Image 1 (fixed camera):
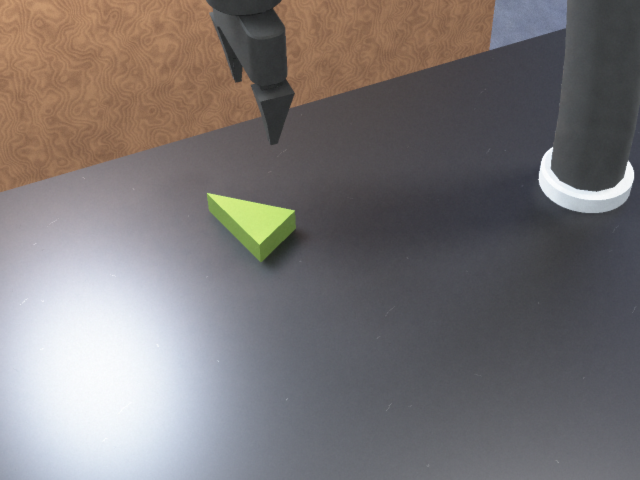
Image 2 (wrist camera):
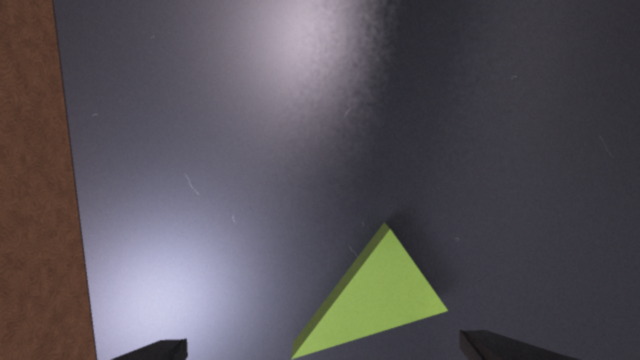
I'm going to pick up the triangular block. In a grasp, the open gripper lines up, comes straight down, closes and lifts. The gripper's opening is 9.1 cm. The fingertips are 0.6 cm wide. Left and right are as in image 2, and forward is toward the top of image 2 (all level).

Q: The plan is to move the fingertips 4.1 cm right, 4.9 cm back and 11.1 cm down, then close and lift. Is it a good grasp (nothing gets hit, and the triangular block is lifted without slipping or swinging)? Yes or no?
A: No

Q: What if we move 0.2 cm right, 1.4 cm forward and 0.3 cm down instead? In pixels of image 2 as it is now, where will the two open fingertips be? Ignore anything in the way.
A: (196, 303) and (463, 295)

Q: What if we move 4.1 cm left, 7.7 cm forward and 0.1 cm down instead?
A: (58, 114) and (337, 106)

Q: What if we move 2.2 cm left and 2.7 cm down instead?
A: (151, 318) and (383, 311)

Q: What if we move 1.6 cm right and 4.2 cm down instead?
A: (252, 306) and (467, 299)
